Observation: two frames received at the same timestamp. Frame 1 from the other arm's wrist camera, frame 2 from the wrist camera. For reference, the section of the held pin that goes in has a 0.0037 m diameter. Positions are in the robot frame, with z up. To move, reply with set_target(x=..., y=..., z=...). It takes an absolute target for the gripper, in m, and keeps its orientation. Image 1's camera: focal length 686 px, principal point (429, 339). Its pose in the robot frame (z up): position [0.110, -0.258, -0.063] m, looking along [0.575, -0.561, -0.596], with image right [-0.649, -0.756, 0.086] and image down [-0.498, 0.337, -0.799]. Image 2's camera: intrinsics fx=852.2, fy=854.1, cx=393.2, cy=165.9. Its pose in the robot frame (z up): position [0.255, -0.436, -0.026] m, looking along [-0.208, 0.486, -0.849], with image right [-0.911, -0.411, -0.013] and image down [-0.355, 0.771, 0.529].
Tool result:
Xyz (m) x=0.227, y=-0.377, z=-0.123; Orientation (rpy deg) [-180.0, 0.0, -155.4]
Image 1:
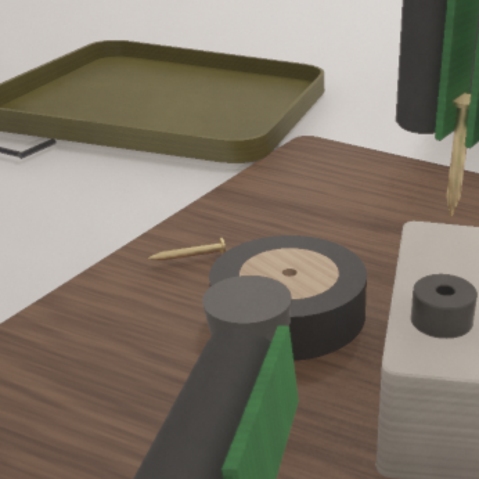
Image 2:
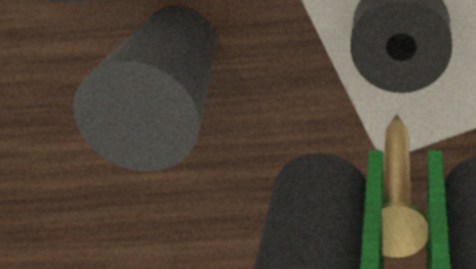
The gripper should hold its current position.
set_target(x=0.227, y=-0.377, z=-0.123)
